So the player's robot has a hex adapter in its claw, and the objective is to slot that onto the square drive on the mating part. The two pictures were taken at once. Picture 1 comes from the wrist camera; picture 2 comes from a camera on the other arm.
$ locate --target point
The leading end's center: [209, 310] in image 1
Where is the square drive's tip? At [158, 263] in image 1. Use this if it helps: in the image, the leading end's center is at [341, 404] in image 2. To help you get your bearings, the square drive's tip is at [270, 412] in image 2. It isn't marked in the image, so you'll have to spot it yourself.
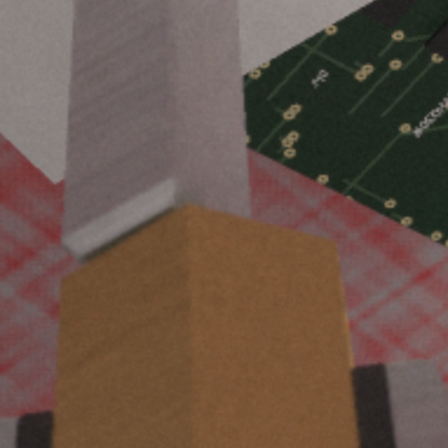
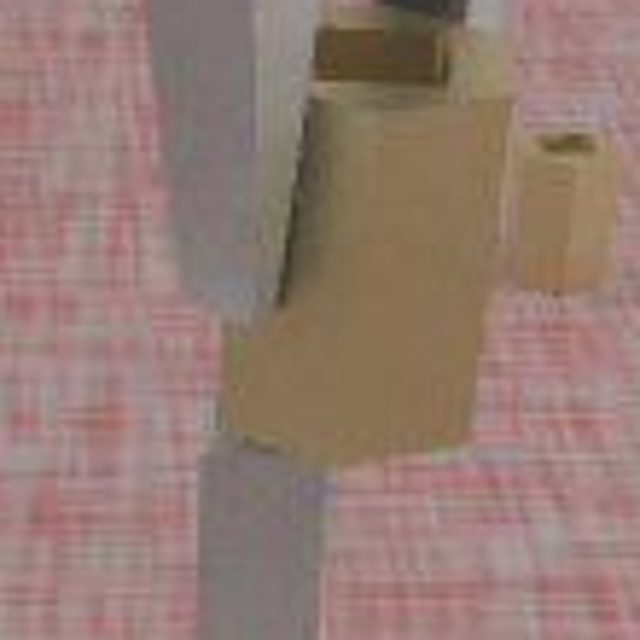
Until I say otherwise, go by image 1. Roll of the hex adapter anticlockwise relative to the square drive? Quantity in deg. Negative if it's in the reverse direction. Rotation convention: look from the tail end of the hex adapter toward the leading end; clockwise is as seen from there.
+3
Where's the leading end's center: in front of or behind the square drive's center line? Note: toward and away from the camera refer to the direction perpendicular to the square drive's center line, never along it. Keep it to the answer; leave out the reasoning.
behind
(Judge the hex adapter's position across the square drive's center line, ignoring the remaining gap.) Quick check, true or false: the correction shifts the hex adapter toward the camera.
True
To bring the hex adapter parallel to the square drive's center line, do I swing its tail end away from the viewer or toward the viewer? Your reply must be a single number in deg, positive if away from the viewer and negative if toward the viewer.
-2
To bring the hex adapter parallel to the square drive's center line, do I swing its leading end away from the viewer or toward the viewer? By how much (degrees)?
away, 2°
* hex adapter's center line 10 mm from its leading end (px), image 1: [214, 431]
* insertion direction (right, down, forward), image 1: [-0.12, -0.52, 0.84]
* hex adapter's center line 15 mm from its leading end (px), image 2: [361, 205]
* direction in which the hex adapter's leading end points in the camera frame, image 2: [-0.04, 0.79, 0.61]
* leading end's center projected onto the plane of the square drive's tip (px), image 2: [340, 413]
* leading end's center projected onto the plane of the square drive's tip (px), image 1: [209, 302]
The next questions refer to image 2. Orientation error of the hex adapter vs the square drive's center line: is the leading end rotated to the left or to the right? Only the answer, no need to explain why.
left
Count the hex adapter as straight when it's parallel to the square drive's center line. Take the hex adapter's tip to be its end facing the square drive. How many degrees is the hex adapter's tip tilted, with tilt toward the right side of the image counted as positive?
-2°
